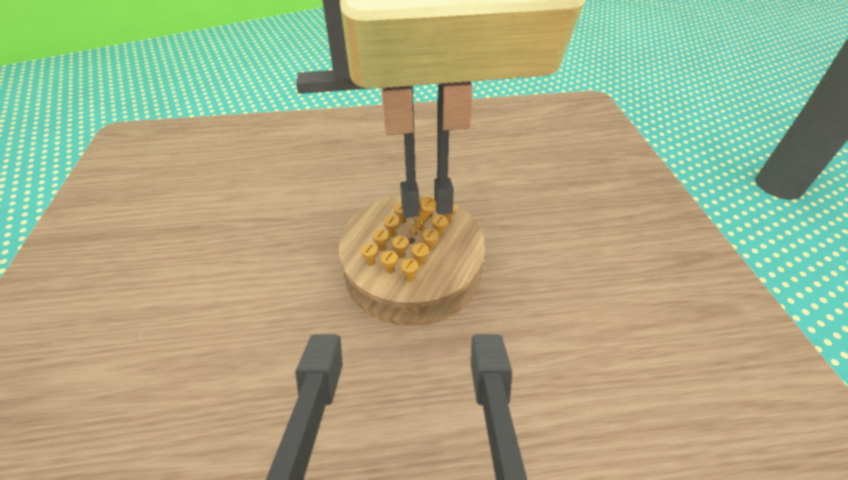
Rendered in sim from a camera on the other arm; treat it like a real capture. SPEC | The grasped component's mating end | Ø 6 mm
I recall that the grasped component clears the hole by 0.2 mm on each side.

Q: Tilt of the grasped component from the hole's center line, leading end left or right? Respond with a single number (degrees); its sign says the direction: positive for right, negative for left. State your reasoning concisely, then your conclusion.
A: Leading end at (413, 232)
30 mm back along its center line: (425, 208)
If it were straight, that would be at (412, 201)
The difference has a component of 12.6 px right
At about 1.53 px/mm, that's 12.6 / 1.53 = 8.2 mm
Its rear end leans asin(8.2 / 30) = 16° that way, so its leading end points left
Answer: -16
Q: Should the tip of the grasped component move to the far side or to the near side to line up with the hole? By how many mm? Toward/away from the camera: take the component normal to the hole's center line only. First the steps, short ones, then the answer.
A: Leading end at (413, 232), hole at (411, 240)
Gap along the axis ≈ 10.8 mm
Pushed straight in, it lands at (413, 242)
Its miss has a component of 2.2 px to the near side
Scale that way ≈ 1.01 px/mm
Offset = 2.2 / 1.01 = 2.2 mm
Answer: Far side, 2.2 mm
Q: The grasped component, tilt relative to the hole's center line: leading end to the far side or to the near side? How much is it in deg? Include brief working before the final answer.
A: Leading end at (413, 232)
30 mm back along its center line: (425, 208)
If it were straight, that would be at (412, 201)
The difference has a component of 6.2 px to the near side
At about 1.04 px/mm, that's 6.2 / 1.04 = 6.0 mm
Its rear end leans asin(6.0 / 30) = 12° that way, so its leading end points to the far side
Answer: Far side, 12°
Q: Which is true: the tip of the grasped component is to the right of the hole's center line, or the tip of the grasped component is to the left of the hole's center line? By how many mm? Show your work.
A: Leading end at (413, 232), hole at (411, 240)
Gap along the axis ≈ 10.8 mm
Pushed straight in, it lands at (413, 242)
Its miss has a component of 2.4 px right
Scale that way ≈ 1.38 px/mm
Offset = 2.4 / 1.38 = 1.7 mm
Answer: Right, 1.7 mm
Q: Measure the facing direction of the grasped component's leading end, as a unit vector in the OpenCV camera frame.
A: [-0.28, 0.50, 0.82]
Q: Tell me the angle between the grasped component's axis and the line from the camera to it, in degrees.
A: 35°
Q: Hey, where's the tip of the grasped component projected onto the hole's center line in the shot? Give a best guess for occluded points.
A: (410, 230)
